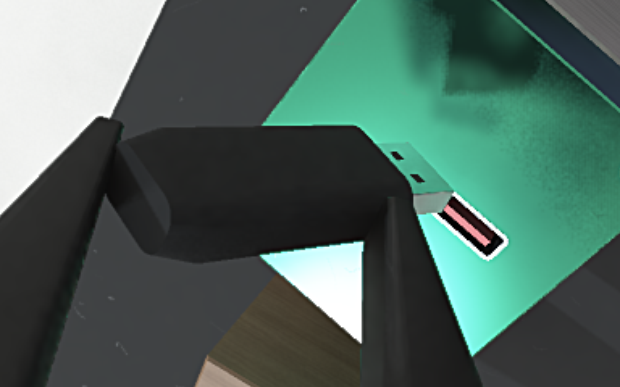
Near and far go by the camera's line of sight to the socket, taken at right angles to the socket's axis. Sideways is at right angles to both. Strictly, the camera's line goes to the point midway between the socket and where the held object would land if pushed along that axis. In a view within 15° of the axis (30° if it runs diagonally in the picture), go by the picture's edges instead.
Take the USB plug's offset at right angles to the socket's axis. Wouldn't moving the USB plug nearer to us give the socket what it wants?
No
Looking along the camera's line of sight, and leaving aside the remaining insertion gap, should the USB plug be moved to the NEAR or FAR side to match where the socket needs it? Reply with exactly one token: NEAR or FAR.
FAR
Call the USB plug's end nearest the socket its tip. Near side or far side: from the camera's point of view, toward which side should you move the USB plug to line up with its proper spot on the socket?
Far side
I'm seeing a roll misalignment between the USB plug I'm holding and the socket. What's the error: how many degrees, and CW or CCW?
13° CCW
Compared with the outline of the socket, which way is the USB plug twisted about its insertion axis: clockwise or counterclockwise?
It's twisted counterclockwise.
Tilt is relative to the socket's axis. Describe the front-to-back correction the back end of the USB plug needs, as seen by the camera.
Leaning away from the camera
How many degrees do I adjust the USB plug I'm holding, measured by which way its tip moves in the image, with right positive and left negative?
-30°
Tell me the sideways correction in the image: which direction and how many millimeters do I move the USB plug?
Right, 10 mm
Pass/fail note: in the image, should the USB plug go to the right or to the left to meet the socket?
To the right
